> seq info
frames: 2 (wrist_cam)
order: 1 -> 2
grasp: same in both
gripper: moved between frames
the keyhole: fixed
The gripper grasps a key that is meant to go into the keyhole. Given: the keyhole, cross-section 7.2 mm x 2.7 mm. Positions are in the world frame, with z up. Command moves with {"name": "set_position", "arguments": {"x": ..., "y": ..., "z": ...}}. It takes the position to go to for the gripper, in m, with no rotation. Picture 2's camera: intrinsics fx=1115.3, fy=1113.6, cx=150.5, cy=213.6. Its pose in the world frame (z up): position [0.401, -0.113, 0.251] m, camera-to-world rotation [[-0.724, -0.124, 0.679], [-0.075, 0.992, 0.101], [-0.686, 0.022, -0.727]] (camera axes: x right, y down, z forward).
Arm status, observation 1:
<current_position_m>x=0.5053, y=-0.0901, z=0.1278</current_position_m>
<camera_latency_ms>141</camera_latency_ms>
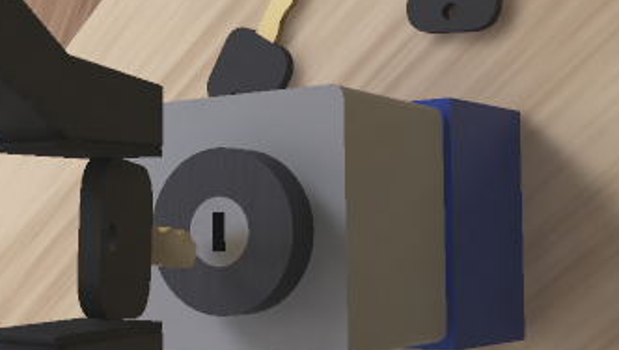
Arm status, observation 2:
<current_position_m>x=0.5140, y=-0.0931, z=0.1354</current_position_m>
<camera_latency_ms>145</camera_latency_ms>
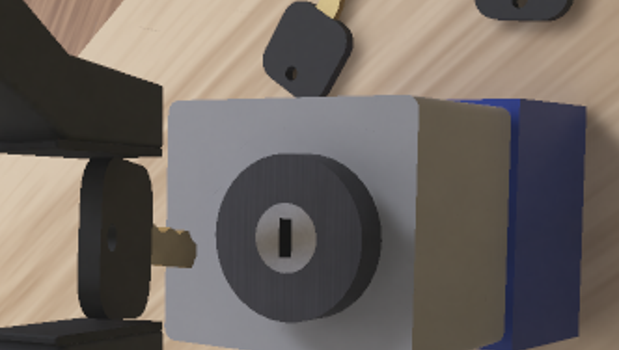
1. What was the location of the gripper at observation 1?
x=0.5053, y=-0.0901, z=0.1278
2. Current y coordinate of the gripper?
-0.0931 m
